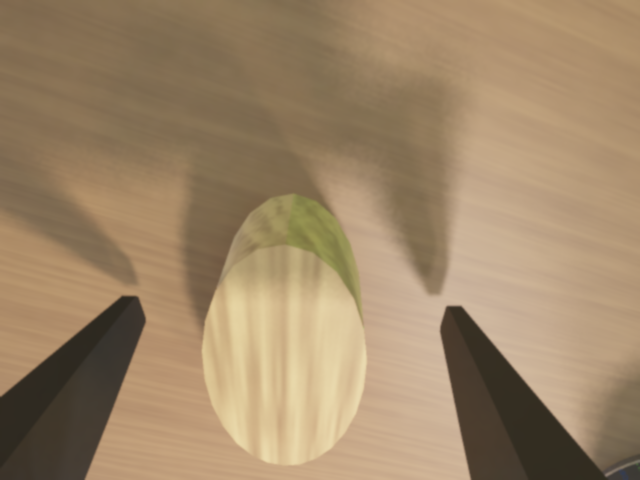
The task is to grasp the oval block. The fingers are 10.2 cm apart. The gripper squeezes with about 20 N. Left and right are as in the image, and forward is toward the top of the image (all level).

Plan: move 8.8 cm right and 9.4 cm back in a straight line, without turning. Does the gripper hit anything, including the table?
Yes.
